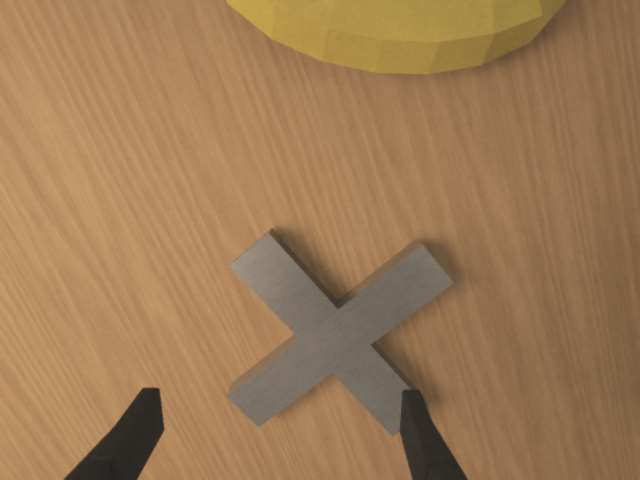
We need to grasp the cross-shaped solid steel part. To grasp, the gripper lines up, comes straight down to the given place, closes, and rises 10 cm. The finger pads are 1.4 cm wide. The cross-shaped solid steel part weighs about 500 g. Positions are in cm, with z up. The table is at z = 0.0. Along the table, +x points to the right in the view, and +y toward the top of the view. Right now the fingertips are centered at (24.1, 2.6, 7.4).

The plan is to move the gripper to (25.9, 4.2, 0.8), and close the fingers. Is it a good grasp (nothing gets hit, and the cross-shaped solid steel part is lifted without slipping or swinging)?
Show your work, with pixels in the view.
Open fingertips: (251, 289) and (411, 290)
Their height above the table: 0.8 cm
Way in: a finger hits the cross-shaped solid steel part at (413, 308).
Answer: No
